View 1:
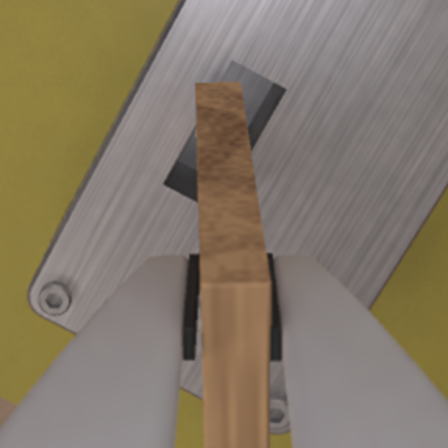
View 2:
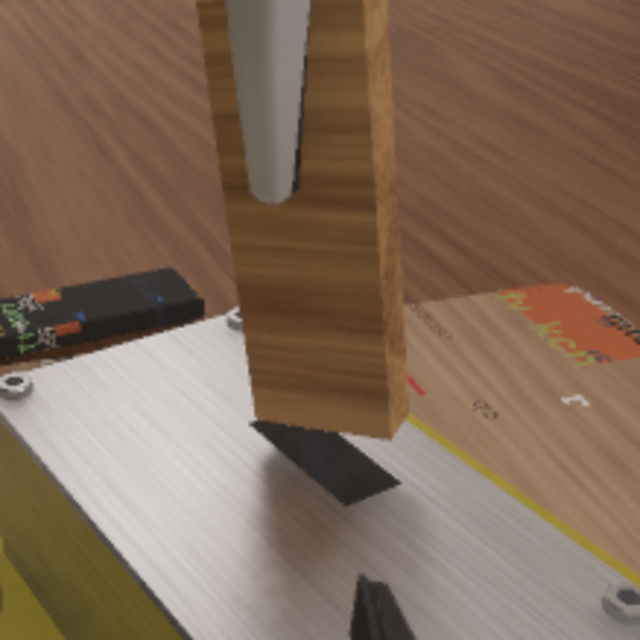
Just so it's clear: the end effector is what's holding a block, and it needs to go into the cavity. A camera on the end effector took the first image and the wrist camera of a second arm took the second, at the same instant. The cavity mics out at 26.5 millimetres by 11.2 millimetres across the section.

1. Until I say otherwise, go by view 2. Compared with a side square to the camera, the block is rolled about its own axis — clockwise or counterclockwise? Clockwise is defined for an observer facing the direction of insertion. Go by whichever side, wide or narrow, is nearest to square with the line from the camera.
clockwise
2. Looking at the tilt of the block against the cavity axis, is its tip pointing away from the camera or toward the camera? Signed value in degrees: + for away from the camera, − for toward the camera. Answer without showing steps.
-1
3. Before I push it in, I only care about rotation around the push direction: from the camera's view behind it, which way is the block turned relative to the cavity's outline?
Counterclockwise
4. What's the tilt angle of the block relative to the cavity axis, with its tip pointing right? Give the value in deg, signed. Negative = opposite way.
9
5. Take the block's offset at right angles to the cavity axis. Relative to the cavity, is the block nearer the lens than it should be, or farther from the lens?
Farther
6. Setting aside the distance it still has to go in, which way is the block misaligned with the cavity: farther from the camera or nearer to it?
Farther
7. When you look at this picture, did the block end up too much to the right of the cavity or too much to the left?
right
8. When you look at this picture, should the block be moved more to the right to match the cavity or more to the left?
left
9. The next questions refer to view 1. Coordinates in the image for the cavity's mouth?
[223, 137]
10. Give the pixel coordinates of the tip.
[218, 143]
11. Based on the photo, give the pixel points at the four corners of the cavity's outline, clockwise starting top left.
[231, 59], [287, 89], [216, 212], [162, 184]
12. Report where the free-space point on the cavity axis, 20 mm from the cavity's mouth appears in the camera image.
[223, 169]
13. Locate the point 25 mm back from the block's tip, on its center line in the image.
[223, 210]
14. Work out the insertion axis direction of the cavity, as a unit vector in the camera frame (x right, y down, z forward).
[0.06, -0.22, 0.97]
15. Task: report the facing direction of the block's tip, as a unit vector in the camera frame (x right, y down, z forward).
[0.02, -0.37, 0.93]
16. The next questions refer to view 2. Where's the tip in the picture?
[331, 418]
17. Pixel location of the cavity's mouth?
[322, 452]
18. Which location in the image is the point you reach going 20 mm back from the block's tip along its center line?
[319, 304]
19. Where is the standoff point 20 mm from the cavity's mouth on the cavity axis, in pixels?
[331, 343]
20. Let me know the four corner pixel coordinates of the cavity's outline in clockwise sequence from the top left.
[247, 423], [301, 404], [403, 483], [345, 507]
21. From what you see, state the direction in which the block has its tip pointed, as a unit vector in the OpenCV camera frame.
[0.14, 0.84, 0.53]
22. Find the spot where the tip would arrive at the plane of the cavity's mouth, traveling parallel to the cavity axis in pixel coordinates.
[328, 450]
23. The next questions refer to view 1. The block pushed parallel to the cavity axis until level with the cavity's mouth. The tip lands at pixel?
[218, 134]
